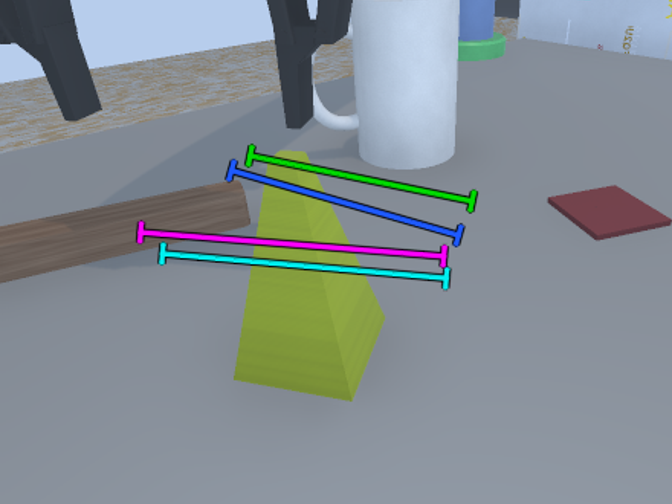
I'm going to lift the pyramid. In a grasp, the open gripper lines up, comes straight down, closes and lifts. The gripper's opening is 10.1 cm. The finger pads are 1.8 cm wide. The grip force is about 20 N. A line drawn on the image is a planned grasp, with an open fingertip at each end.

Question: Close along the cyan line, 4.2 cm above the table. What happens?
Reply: It's held firmly, and lifts cleanly.
